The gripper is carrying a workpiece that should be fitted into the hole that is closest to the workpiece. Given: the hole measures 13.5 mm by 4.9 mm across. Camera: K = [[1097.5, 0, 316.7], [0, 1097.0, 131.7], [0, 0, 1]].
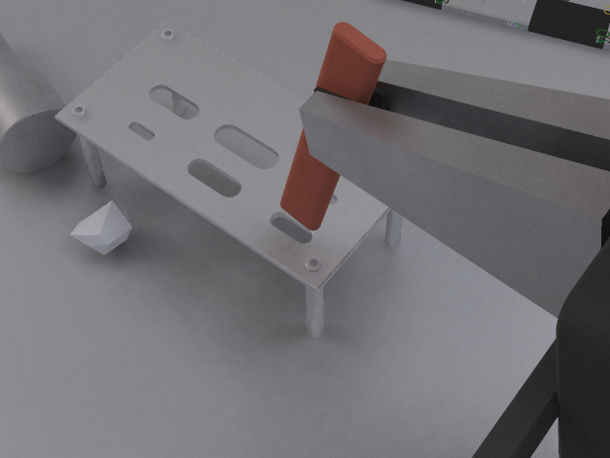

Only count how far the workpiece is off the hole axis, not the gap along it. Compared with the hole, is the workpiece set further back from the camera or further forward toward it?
Further forward
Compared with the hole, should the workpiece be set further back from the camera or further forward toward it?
Further back
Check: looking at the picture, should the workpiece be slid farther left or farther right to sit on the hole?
Farther left
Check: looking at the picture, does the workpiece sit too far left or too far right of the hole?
Too far right
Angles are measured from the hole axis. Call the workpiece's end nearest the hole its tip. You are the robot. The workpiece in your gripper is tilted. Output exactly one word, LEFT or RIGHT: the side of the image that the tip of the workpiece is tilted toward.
LEFT
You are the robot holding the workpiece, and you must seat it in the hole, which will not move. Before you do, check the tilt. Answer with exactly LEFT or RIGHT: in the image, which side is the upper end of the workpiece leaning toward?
RIGHT
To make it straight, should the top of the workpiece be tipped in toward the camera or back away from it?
It should be tipped 9 degrees back away from the camera.
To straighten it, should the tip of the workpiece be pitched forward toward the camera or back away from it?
The tip should be pitched forward toward the camera.
